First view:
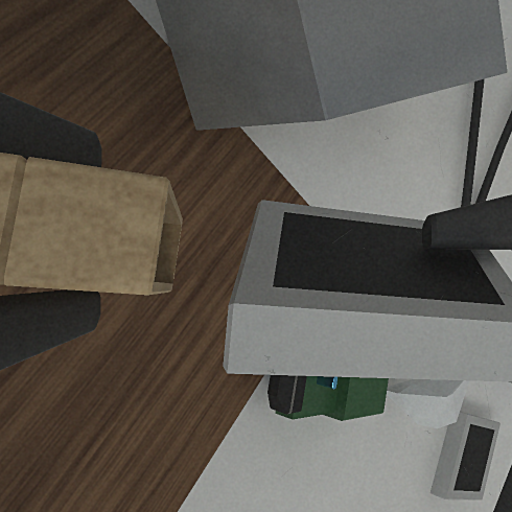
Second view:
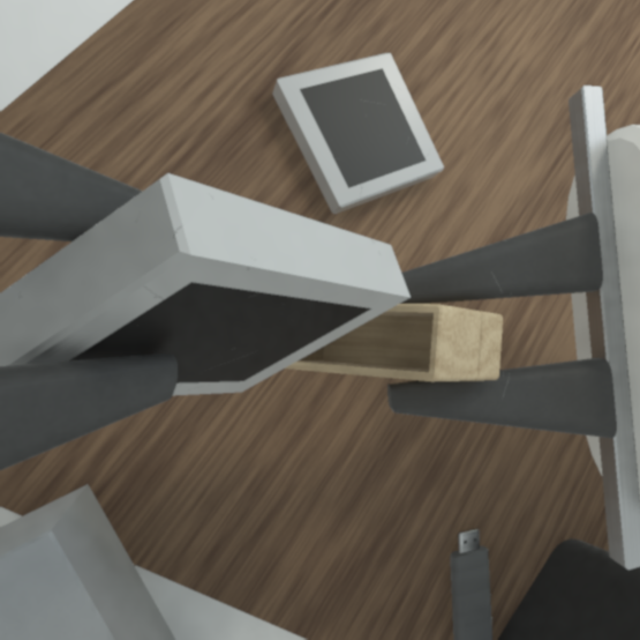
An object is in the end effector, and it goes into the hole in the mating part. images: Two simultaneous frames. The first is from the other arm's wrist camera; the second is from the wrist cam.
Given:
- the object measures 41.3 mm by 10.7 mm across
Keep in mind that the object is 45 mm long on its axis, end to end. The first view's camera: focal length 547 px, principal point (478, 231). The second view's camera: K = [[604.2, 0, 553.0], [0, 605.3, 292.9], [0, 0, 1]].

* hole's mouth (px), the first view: (170, 247)
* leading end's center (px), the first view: (243, 270)
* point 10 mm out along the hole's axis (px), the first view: (238, 254)
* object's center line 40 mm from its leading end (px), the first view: (472, 290)
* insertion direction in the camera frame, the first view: [-0.89, -0.13, -0.43]
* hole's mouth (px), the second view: (349, 338)
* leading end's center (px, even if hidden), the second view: (316, 321)
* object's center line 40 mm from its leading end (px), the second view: (97, 299)
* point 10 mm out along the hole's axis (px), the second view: (311, 335)
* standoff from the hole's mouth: 11.0 mm
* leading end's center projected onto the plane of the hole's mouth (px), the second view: (358, 325)
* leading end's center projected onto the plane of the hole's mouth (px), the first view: (167, 263)
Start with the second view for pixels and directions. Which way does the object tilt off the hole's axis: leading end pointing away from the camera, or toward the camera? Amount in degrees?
away, 7°
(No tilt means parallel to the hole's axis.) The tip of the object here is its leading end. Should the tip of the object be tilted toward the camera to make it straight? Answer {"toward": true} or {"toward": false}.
{"toward": true}
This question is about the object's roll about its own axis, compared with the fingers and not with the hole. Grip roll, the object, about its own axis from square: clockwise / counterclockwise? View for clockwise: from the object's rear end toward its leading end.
counterclockwise
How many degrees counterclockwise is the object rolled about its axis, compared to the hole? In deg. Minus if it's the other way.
28
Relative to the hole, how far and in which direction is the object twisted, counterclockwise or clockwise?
It's twisted 28° counterclockwise.
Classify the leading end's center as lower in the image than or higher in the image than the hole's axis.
higher
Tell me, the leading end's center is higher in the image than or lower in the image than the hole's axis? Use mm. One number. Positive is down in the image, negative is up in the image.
-2.8
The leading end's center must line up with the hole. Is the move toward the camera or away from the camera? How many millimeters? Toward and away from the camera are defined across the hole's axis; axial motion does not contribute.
away, 2.0 mm
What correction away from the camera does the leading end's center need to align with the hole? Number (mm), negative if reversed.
2.0
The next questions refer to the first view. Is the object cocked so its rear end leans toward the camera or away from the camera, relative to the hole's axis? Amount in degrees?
toward, 7°
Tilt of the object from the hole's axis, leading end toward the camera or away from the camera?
away
